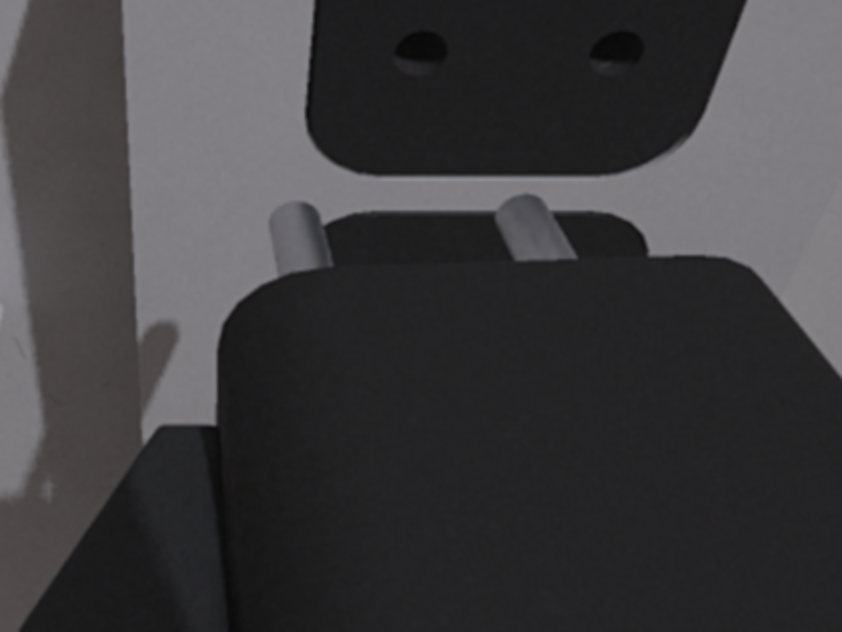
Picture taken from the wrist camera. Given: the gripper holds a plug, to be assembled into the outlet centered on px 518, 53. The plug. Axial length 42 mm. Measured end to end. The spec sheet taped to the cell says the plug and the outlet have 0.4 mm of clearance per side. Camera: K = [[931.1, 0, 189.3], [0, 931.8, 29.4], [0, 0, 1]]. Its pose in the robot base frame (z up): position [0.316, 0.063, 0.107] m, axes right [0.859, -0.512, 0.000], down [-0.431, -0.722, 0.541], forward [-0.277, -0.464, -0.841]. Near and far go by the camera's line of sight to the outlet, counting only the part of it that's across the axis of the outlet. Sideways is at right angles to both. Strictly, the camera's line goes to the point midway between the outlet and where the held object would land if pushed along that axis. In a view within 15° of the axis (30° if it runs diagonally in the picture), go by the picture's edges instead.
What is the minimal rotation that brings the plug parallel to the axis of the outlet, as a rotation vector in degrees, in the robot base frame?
[2, -4, 0]
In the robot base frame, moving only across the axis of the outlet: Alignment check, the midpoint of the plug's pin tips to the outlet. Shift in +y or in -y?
-y
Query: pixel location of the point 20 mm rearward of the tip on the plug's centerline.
(484, 418)
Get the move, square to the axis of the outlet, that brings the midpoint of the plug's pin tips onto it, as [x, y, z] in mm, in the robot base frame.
[14.0, -3.4, 0.0]
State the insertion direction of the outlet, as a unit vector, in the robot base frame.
[0.00, 0.00, -1.00]
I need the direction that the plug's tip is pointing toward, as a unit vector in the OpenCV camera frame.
[-0.05, -0.49, 0.87]
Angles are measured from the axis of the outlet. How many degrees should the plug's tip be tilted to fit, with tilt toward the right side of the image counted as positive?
3.9°
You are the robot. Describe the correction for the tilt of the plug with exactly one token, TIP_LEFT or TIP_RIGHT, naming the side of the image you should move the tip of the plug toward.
TIP_RIGHT
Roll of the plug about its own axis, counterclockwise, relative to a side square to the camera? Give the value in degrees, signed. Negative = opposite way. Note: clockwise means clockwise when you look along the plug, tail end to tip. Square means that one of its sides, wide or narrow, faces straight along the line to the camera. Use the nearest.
-22.1
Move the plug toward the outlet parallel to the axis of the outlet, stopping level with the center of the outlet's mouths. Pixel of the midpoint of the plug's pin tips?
(372, 88)
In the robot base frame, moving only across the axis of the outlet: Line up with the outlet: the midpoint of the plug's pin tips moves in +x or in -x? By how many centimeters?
1.40 cm +x
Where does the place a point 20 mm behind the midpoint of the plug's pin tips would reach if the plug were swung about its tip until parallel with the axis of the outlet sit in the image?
(466, 430)
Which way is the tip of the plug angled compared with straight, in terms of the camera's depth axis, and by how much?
Away from the camera, 2.0°
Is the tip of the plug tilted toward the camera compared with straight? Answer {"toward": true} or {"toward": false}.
{"toward": false}
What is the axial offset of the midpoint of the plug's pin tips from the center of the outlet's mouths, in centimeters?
1.76
